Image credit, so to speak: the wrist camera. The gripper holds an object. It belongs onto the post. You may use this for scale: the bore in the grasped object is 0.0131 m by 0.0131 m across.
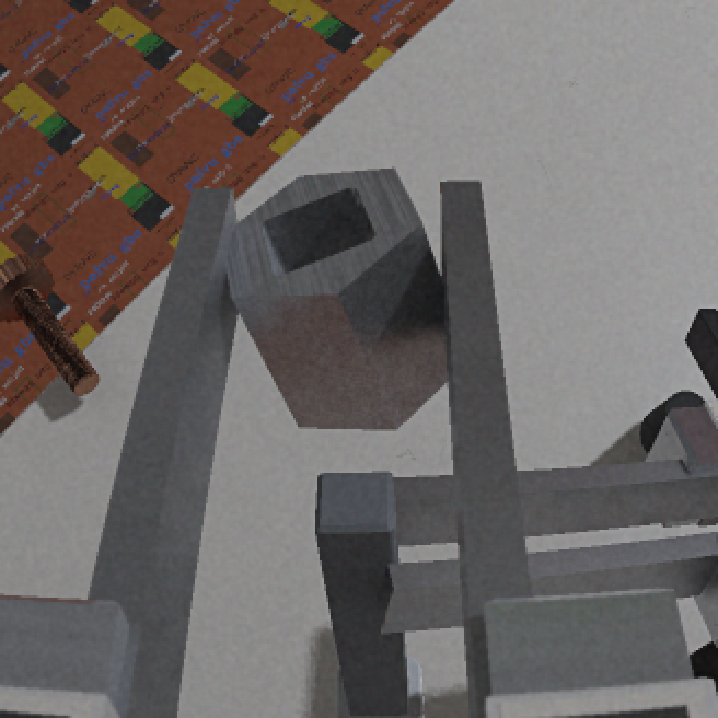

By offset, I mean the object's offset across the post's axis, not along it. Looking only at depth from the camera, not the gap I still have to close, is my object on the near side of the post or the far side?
It's on the near side.
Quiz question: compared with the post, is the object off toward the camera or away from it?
Toward it
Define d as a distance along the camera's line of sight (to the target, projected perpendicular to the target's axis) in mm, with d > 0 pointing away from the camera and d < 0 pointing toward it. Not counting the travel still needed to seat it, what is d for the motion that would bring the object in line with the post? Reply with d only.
3.1
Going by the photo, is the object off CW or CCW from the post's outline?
It's off 14° CCW.
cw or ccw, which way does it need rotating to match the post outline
cw
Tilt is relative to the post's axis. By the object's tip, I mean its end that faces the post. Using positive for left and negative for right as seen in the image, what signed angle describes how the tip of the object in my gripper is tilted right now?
-14°
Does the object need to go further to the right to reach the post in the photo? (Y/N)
N
